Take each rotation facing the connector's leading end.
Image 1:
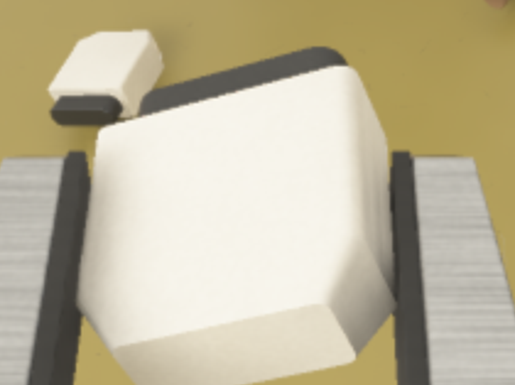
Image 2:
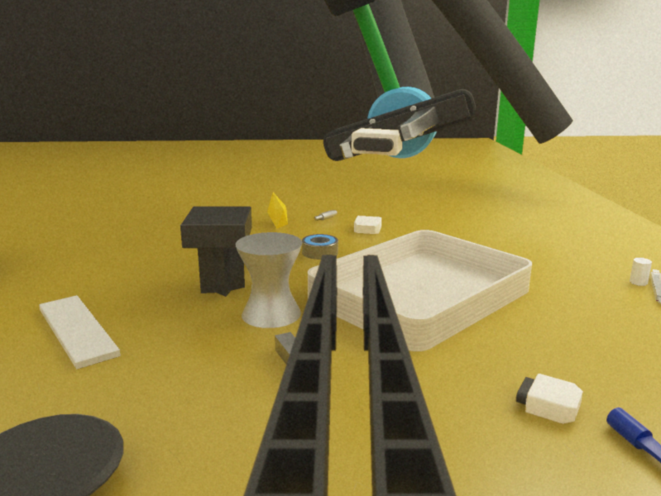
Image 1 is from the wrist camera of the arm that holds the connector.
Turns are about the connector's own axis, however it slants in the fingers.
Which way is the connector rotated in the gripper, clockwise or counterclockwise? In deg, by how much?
Clockwise, 20°

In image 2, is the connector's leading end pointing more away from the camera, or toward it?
Toward
